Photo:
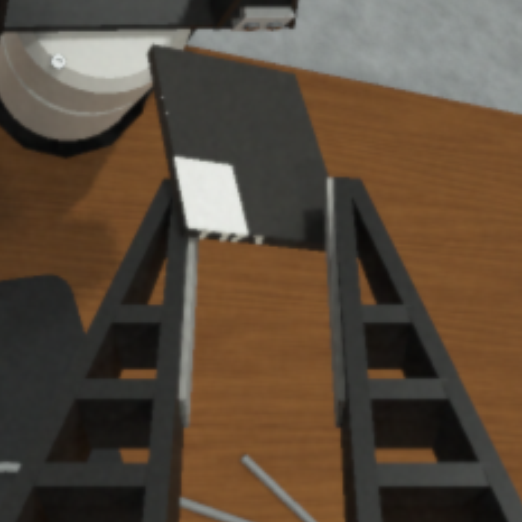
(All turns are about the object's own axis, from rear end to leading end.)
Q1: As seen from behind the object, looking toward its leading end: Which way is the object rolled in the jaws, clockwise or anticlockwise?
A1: Clockwise
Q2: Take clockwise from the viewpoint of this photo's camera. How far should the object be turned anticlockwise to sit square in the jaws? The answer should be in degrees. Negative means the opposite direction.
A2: 28
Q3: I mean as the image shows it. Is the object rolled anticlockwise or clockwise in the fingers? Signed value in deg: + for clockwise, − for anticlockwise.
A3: 28
